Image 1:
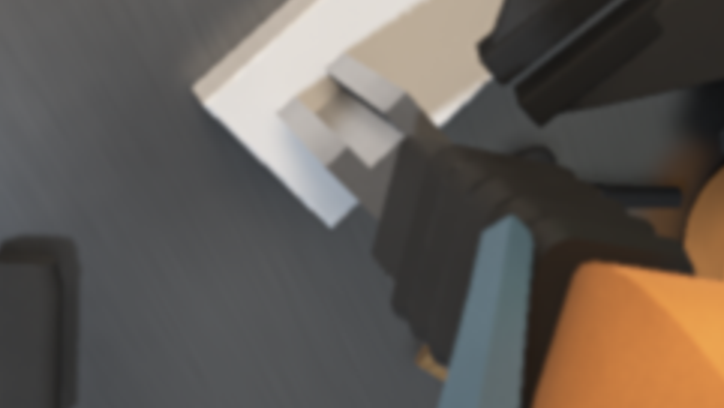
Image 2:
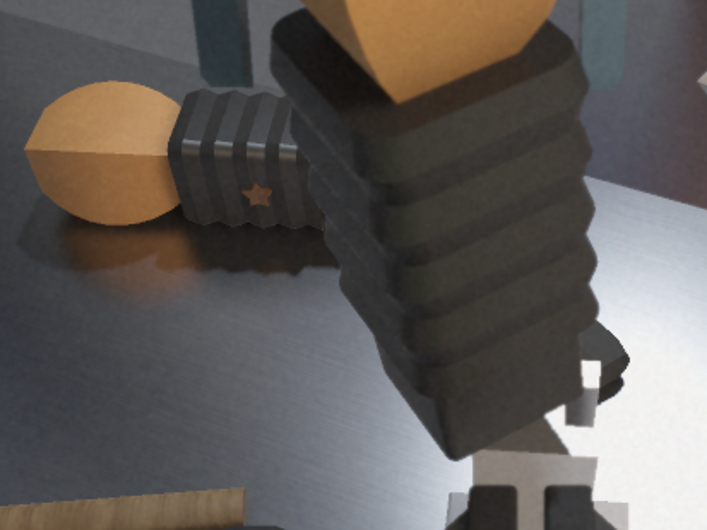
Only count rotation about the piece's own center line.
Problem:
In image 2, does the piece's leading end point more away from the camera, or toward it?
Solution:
away

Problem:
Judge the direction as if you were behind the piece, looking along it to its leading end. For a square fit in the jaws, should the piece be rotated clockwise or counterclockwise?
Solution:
clockwise

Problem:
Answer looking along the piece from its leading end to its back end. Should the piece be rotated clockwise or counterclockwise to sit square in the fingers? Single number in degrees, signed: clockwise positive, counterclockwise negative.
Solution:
-29.9

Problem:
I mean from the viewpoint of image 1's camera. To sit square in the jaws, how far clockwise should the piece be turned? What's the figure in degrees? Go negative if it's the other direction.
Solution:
29.9

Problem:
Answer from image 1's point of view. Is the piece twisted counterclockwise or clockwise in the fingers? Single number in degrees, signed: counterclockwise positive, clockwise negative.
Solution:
29.9
